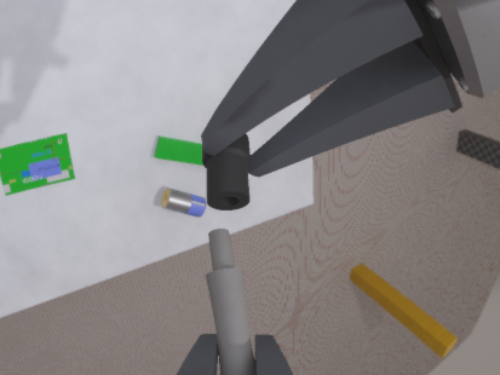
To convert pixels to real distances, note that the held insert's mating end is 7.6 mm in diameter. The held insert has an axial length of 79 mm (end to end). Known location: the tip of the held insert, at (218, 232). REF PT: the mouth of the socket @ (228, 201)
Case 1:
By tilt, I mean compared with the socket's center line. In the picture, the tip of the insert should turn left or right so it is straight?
right
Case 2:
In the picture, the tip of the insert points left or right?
left
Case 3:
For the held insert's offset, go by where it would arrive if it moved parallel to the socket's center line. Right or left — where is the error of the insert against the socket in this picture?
Left
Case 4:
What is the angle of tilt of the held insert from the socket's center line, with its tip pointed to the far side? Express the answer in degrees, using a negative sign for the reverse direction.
0
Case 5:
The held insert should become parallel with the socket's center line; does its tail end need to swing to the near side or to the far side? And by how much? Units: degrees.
0°
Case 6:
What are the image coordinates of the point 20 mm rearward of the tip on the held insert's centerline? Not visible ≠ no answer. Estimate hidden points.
(226, 286)
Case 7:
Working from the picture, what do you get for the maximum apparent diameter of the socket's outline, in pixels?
21
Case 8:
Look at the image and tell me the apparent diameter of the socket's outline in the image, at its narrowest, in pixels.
9
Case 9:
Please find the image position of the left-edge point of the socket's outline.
(218, 201)
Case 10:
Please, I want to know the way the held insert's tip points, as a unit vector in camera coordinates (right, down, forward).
[-0.14, -0.92, 0.37]
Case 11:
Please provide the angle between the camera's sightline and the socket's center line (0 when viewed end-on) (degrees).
64
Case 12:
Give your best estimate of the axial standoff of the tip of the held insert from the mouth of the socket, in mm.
12.2
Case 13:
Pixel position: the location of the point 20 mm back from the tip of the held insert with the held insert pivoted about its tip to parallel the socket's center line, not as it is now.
(220, 287)
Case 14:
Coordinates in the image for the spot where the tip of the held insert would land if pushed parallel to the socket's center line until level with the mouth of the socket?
(217, 202)
